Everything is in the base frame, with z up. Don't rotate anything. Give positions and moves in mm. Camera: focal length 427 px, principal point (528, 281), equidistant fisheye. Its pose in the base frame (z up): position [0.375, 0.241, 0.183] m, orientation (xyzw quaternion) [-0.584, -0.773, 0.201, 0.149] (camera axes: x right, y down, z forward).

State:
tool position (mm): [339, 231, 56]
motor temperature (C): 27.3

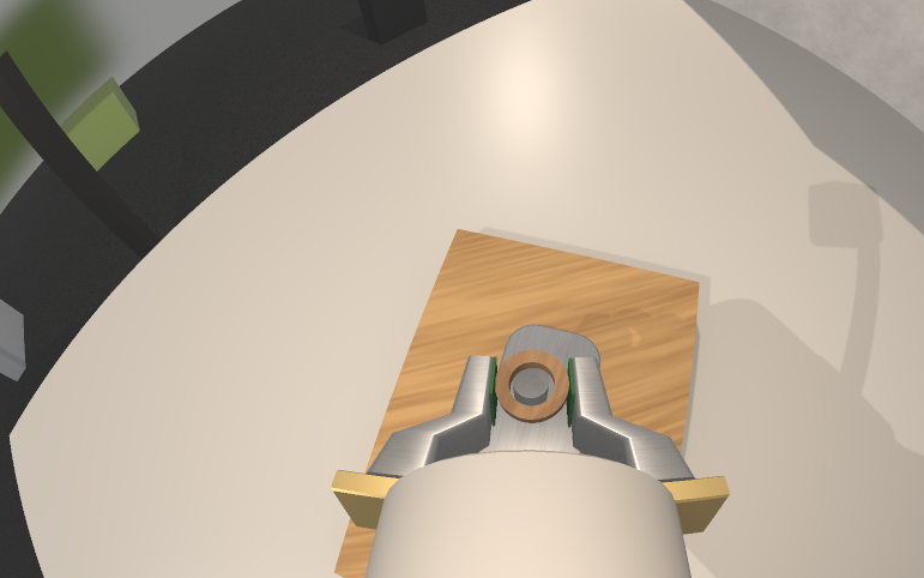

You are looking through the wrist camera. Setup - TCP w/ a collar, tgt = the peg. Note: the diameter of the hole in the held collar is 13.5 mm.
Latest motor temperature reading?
27.3 C
